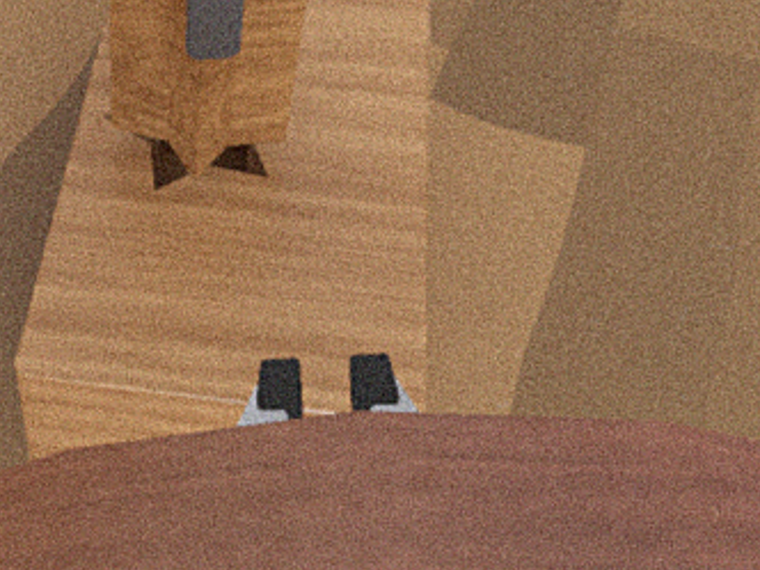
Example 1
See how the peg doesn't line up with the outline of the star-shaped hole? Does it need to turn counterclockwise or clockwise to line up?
clockwise
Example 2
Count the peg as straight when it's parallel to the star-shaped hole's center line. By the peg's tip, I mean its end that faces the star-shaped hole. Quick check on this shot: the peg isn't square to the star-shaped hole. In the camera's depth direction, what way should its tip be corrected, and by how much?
Away from the camera, 2°
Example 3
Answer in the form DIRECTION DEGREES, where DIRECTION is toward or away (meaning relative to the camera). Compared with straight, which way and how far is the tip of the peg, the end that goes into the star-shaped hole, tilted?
toward 2
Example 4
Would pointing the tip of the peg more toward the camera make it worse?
Yes
